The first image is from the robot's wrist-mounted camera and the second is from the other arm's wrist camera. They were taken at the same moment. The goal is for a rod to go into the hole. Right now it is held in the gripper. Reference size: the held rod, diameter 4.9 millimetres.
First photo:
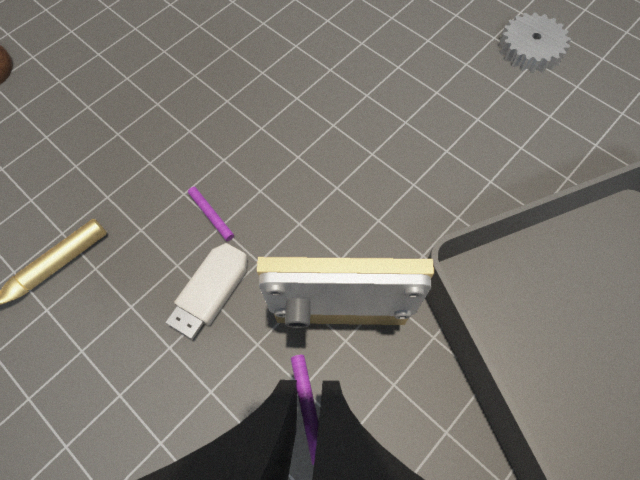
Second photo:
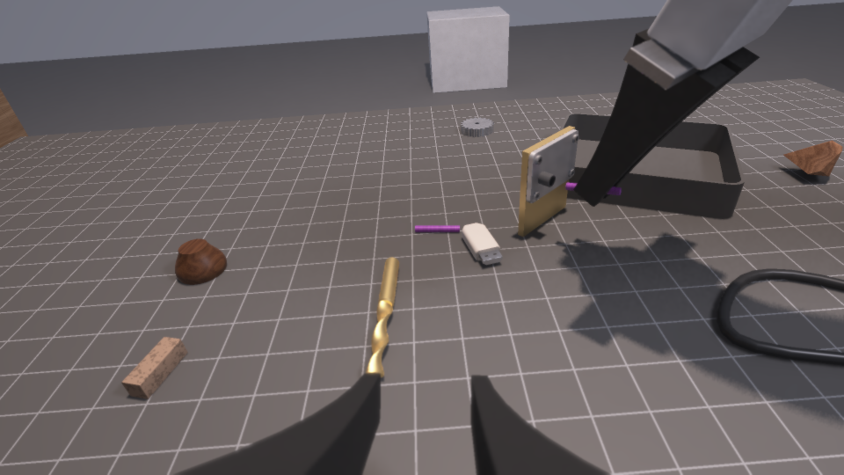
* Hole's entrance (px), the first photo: (297, 325)
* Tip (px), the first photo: (297, 357)
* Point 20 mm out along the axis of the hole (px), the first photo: (295, 383)
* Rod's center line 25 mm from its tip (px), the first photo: (313, 431)
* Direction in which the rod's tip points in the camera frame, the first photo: [-0.22, -0.84, 0.50]
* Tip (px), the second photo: (566, 186)
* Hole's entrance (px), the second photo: (552, 181)
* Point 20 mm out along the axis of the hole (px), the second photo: (578, 189)
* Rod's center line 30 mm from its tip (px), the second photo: (613, 190)
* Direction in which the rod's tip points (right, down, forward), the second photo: [-0.85, -0.16, 0.51]
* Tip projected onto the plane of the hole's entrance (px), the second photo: (552, 181)
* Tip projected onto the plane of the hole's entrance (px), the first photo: (298, 325)
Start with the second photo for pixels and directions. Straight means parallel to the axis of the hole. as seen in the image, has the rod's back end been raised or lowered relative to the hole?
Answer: it's been raised.
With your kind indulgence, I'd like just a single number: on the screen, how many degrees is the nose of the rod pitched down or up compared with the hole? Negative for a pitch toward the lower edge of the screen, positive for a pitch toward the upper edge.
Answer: -13°
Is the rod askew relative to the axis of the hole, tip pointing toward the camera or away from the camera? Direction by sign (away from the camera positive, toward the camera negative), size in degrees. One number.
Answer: -9
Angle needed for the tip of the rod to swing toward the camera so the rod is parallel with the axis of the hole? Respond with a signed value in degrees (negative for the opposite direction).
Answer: -9
